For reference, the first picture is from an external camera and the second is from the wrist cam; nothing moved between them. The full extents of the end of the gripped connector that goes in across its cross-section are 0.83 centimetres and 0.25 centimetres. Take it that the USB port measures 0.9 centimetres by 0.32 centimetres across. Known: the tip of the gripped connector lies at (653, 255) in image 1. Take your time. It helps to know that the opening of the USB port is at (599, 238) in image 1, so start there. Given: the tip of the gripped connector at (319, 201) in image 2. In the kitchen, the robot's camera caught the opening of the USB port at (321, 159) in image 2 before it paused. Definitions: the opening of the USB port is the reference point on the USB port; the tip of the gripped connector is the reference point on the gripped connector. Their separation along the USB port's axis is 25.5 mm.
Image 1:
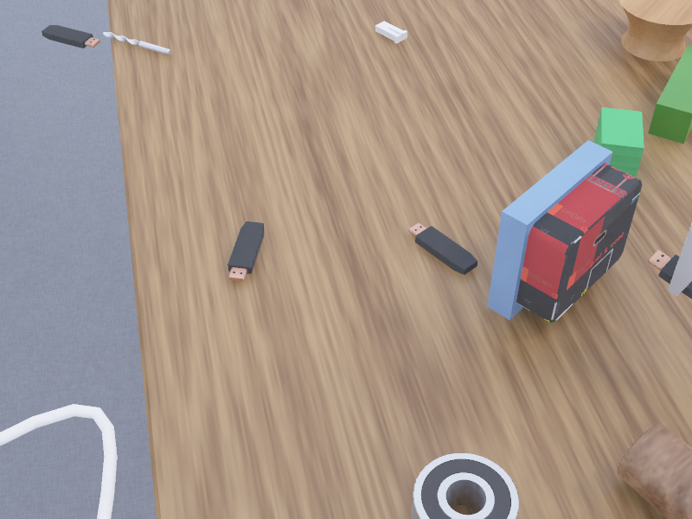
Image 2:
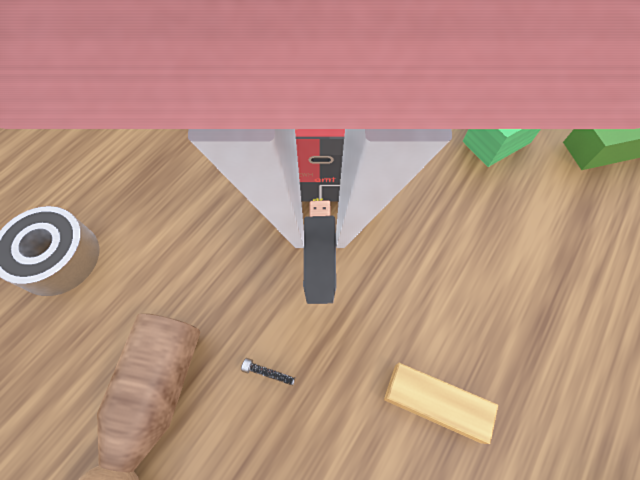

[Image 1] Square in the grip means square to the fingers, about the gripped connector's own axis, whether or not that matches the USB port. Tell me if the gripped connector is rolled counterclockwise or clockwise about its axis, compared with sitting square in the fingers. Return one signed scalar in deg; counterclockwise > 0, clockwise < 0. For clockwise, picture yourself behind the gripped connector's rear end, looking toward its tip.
6

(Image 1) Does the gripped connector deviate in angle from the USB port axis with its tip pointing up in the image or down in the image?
up

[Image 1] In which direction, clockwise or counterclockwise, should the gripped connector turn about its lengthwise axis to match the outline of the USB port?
clockwise

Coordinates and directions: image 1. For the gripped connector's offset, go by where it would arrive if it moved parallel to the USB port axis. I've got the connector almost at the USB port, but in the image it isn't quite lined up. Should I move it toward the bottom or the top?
bottom

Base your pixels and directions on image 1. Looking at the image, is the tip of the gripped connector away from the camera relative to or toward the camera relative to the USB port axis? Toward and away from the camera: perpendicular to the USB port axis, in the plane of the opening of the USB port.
toward

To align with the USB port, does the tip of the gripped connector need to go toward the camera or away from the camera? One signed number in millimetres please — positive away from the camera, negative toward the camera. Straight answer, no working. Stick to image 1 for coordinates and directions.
4.5
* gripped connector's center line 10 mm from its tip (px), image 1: (672, 268)
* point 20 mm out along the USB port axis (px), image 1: (639, 258)
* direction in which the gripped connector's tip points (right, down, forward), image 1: [-0.73, -0.58, 0.37]
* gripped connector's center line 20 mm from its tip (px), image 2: (319, 249)
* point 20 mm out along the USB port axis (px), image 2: (321, 198)
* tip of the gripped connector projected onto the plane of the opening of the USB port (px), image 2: (319, 151)
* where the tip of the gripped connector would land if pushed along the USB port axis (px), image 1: (601, 228)

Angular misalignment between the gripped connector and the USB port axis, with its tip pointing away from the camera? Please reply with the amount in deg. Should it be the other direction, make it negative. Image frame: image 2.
-9

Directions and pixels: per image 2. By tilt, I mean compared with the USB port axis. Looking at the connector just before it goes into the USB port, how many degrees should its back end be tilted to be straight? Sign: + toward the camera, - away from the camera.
+9°
